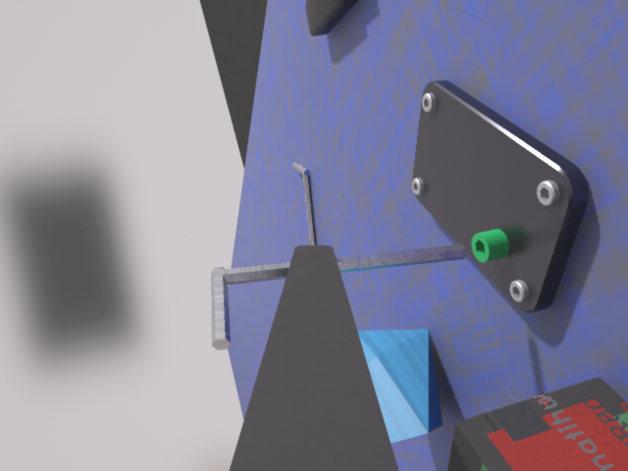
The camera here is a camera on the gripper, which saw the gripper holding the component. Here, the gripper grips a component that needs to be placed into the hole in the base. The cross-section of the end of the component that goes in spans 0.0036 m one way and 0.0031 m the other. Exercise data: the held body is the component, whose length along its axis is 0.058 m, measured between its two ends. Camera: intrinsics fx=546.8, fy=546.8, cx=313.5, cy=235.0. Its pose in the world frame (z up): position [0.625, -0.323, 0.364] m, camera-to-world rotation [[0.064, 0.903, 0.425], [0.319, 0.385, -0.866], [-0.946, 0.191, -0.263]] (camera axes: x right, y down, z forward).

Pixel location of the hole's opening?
(480, 247)
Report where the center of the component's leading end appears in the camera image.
(464, 251)
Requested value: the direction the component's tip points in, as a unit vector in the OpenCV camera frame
[0.99, -0.10, 0.12]
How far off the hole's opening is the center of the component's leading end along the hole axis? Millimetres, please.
3 mm
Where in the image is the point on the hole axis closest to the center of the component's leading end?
(470, 250)
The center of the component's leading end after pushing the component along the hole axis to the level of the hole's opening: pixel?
(474, 249)
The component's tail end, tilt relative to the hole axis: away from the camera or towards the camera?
Away
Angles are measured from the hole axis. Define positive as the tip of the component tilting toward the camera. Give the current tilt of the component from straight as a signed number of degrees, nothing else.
8
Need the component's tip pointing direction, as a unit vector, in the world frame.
[0.03, 0.17, -0.99]
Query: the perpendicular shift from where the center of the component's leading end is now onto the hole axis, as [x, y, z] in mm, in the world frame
[-1.4, 2.3, 0.0]
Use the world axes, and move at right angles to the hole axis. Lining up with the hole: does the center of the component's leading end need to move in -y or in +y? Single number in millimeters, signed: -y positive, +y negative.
-2
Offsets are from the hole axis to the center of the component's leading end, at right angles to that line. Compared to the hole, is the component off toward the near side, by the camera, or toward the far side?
Toward the far side, 3 mm.
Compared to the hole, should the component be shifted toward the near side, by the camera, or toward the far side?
Toward the near side, 3 mm.
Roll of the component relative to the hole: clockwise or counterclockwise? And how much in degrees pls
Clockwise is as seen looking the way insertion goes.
Hard to tell from this view: probably between 23° clockwise and 5° counterclockwise. I'd look again from closer, or from another side.
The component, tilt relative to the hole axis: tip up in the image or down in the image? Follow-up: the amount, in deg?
6° down
